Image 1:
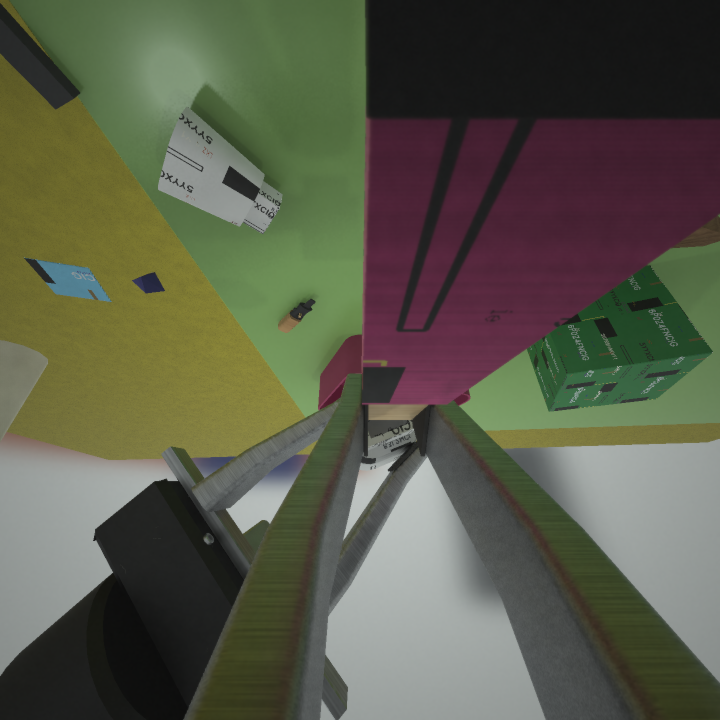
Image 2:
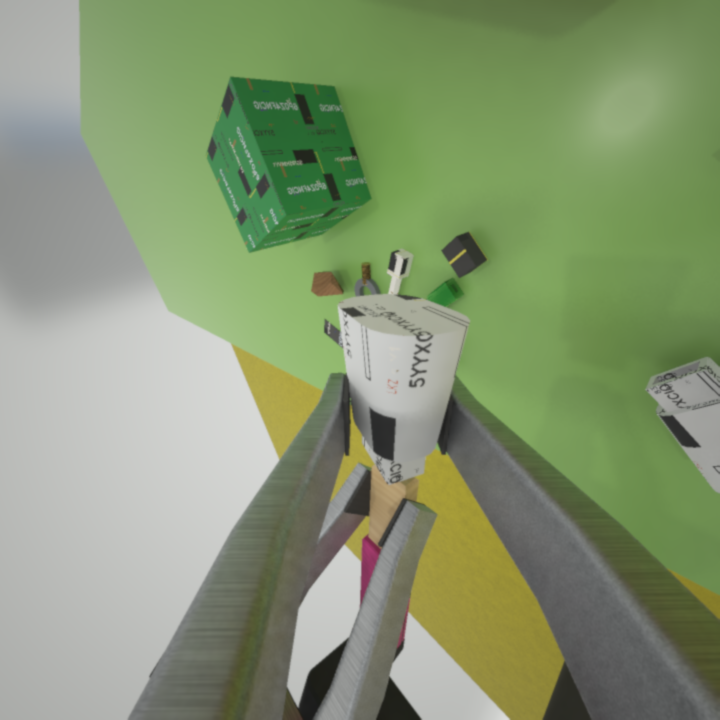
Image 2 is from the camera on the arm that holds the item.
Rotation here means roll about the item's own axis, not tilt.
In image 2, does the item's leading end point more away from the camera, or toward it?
away
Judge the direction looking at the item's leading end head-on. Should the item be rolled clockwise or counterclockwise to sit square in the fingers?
counterclockwise
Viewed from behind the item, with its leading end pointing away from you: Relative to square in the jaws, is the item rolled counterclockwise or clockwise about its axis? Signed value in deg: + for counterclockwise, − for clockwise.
22
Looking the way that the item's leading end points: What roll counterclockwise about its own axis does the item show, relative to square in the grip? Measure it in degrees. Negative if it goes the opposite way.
22
